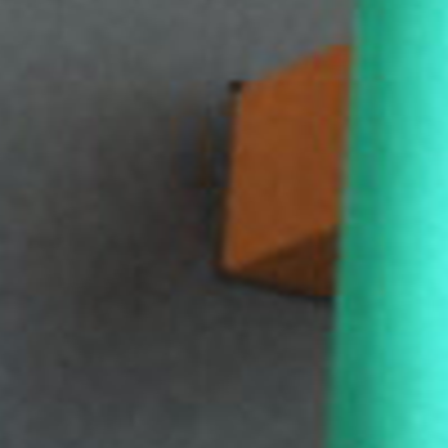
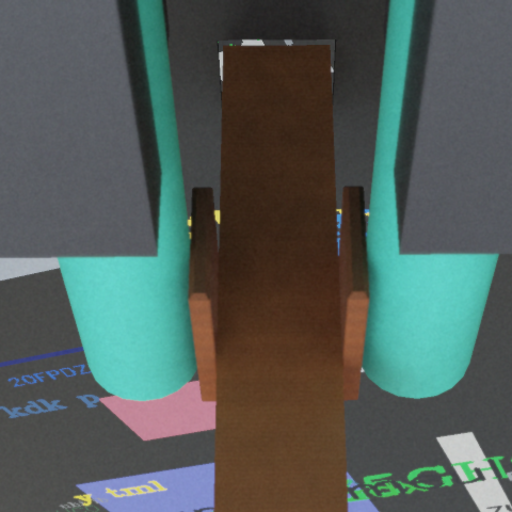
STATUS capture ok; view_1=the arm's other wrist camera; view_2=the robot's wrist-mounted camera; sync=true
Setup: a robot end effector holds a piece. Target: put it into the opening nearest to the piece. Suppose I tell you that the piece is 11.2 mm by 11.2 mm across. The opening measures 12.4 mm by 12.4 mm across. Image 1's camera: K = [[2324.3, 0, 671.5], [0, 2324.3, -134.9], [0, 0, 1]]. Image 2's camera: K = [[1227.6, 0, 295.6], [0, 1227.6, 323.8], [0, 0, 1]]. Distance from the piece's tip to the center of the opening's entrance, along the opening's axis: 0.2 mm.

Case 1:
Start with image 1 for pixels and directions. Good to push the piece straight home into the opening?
Yes. It's lined up and straight, so push it straight in.
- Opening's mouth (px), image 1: (307, 200)
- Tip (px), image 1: (308, 199)
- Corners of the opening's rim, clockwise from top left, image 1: (229, 78), (394, 129), (383, 320), (211, 279)
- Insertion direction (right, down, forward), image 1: [-0.69, 0.33, 0.64]
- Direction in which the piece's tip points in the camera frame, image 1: [-0.69, 0.33, 0.65]
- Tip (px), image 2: (277, 81)
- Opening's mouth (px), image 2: (277, 80)
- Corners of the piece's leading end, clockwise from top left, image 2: (223, 45), (330, 44), (327, 114), (227, 115)
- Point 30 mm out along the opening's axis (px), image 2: (279, 318)
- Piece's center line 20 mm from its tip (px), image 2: (278, 233)
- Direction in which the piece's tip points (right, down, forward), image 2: [-0.01, -0.86, 0.51]
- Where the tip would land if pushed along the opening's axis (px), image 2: (276, 80)
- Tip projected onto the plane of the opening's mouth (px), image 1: (307, 200)

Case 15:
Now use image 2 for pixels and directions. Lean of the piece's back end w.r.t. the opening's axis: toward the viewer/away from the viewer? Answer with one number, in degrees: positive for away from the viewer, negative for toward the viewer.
0

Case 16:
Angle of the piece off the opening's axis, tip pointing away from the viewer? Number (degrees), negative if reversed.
0
